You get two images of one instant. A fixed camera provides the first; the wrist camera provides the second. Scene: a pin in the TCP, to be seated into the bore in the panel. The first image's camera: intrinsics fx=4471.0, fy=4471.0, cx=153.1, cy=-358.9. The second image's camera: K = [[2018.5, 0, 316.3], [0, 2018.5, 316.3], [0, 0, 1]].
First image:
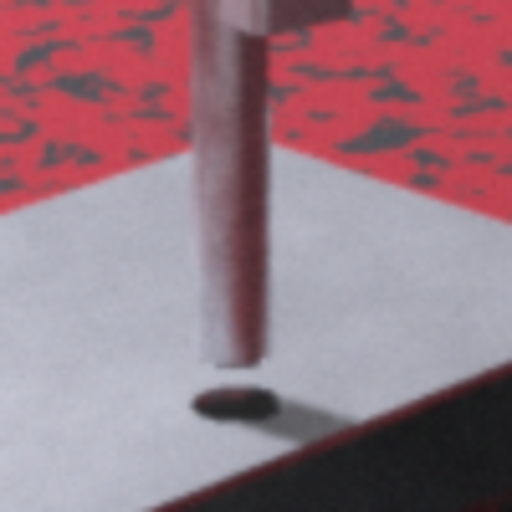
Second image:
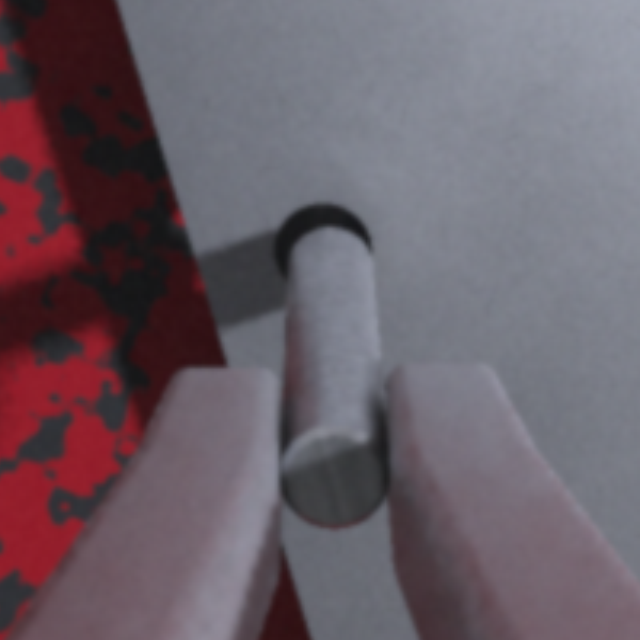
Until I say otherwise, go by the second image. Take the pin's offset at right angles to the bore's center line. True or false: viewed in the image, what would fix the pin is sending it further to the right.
False
